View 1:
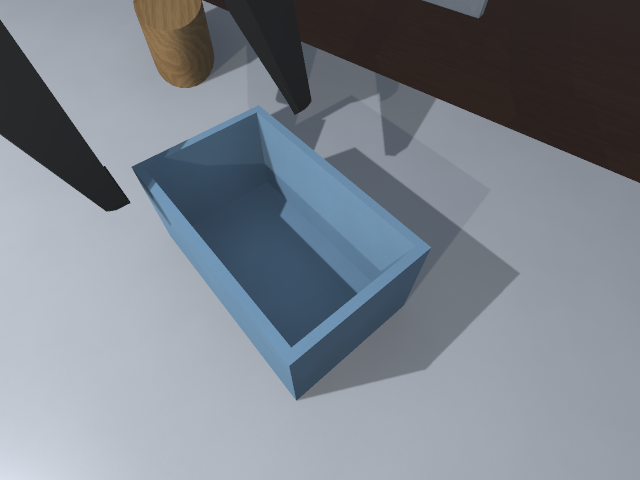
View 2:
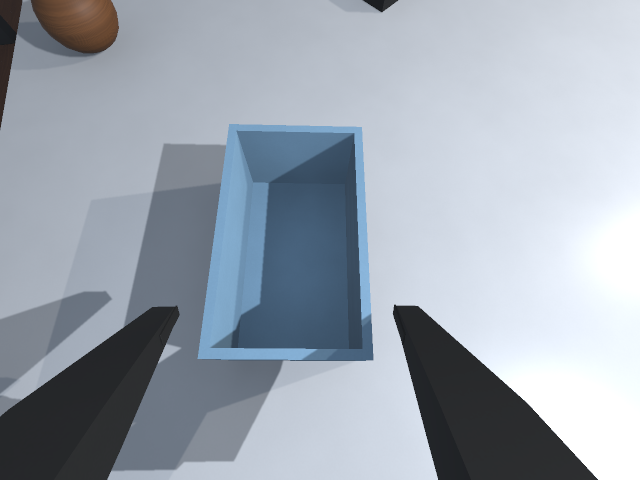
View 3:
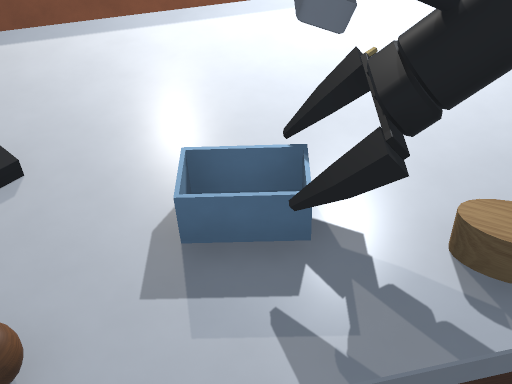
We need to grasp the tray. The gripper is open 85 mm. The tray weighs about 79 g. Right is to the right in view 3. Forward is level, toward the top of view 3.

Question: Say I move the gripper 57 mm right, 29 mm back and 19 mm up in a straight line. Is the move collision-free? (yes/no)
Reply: yes
